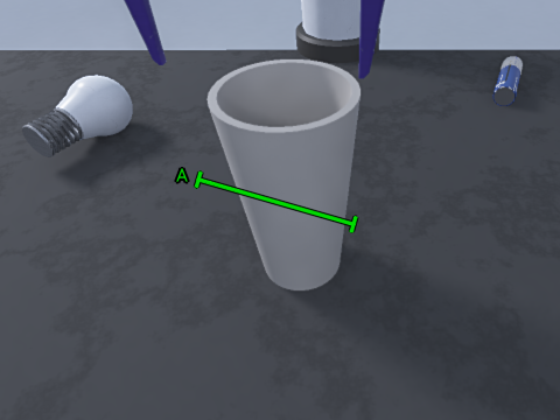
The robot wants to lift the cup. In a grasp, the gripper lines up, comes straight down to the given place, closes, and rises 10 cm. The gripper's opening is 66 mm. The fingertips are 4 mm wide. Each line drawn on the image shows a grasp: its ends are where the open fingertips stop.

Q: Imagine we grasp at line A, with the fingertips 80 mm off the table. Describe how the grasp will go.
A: The fingers miss it, and close on air.
